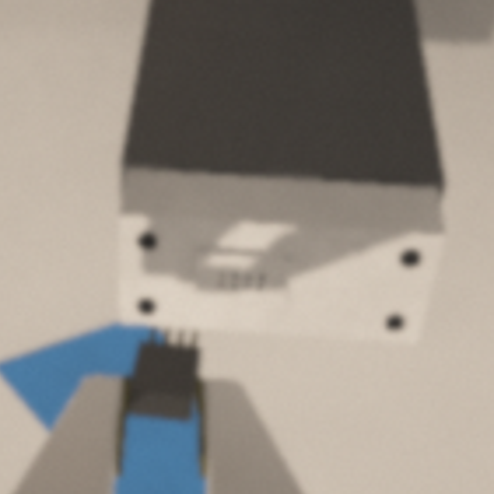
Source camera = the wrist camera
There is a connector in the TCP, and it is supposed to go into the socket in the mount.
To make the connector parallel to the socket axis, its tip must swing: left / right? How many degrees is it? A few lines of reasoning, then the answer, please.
Tip at (174, 335)
10 mm back along its center line: (167, 370)
If it were straight, that would be at (170, 374)
The difference has a component of 3.7 px left
At about 5.66 px/mm, that's 3.7 / 5.66 = 0.7 mm
Its tail end leans asin(0.7 / 10) = 4° that way, so its tip points right
So: 4° left
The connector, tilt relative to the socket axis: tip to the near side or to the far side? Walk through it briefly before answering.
If it were straight, the connector would be seen about 43° from end-on
It's seen about 39° from end-on
Its tail end leans 43 - 39 = 4° to the near side, so its tip points to the far side
So: far side
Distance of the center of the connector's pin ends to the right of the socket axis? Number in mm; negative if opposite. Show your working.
Tip at (174, 335), socket at (241, 282)
Gap along the axis ≈ 16.7 mm
Pushed straight in, it lands at (180, 276)
Its miss has a component of 61.0 px left
Scale that way ≈ 5.17 px/mm
Offset = 61.0 / 5.17 = 11.8 mm
So: -11.8
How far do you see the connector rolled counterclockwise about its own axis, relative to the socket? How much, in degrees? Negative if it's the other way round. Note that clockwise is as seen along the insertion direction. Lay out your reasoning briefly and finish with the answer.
Across its tip, its midline runs from (152, 333) to (197, 338)
Matched to the socket, that would run from (152, 333) to (197, 338)
So it's rolled about 0°
So: 0
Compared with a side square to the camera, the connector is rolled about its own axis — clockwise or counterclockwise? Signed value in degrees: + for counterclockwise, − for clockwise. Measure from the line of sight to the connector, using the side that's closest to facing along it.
+7
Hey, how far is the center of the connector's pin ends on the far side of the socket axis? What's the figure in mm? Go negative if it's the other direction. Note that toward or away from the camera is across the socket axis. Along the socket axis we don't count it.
-0.4
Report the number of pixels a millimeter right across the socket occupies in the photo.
5.2
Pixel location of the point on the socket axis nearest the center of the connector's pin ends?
(238, 341)
